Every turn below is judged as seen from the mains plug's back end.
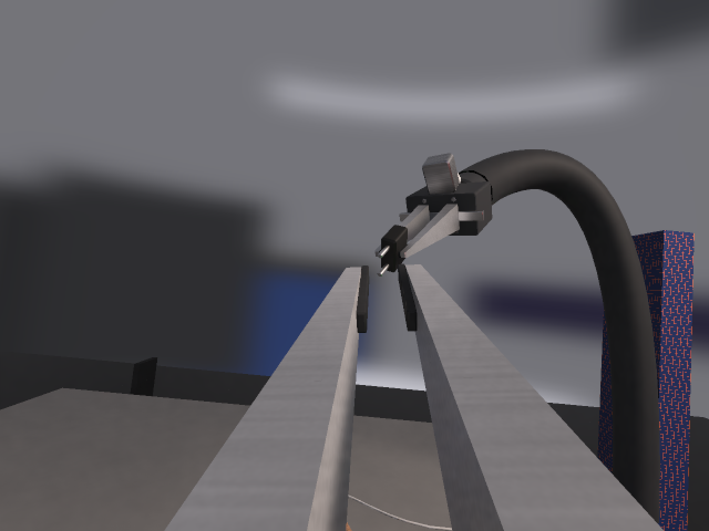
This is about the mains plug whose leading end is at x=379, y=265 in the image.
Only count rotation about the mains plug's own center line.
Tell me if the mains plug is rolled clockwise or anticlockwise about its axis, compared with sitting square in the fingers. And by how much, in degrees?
15 degrees anticlockwise
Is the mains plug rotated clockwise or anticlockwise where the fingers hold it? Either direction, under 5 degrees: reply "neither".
Anticlockwise
